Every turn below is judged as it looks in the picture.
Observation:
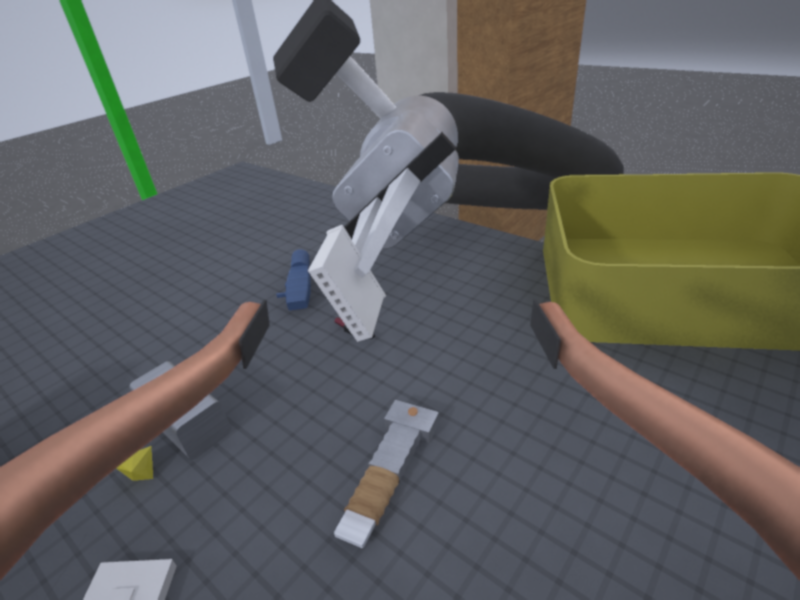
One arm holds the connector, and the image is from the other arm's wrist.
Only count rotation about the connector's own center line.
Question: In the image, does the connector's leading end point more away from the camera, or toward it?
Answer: Toward

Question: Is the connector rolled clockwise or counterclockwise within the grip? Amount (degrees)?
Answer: 18.8 deg clockwise
